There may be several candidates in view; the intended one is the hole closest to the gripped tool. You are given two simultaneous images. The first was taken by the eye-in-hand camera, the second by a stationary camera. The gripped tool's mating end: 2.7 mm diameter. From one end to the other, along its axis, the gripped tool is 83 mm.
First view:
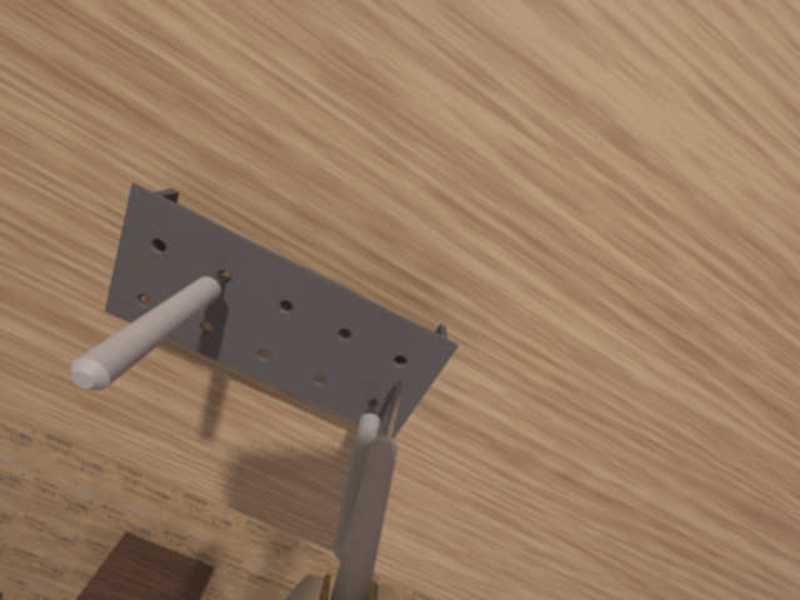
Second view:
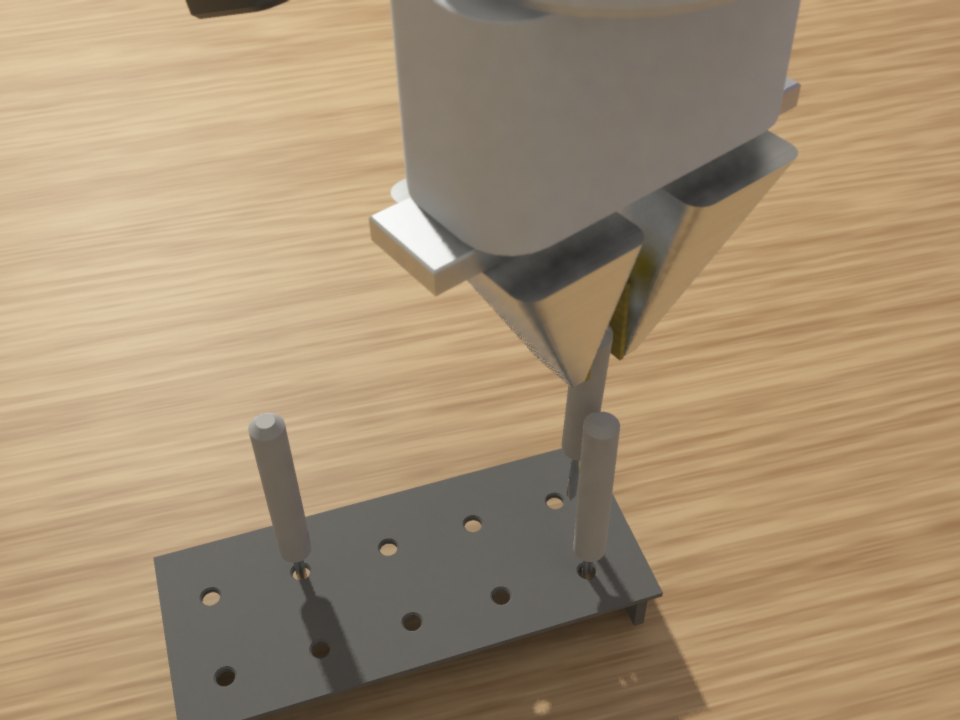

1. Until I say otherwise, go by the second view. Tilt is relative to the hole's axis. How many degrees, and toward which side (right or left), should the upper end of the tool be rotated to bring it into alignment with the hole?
1.6° to the left
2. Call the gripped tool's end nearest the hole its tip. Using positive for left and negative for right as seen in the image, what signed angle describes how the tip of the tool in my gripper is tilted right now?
1.6°
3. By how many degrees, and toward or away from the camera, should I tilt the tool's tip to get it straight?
9.7 degrees, toward the camera.
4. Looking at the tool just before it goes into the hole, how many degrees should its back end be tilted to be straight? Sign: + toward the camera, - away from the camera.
-9.7°
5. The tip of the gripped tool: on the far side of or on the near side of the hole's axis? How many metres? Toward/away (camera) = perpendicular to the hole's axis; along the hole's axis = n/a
near side, 0.0027 m
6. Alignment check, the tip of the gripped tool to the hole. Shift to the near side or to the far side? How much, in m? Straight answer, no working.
far side, 0.0027 m
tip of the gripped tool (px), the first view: (400, 379)
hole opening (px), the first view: (400, 361)
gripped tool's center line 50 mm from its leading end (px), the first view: (371, 503)
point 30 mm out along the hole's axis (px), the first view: (395, 413)
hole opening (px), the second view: (554, 500)
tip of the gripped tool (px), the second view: (570, 500)
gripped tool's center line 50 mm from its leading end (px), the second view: (583, 406)
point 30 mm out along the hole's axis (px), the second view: (558, 433)
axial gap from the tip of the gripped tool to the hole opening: 0.0045 m
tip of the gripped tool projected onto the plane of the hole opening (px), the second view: (569, 509)
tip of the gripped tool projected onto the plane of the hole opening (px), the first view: (401, 372)
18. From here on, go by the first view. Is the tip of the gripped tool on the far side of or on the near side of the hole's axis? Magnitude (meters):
far side, 0.0050 m
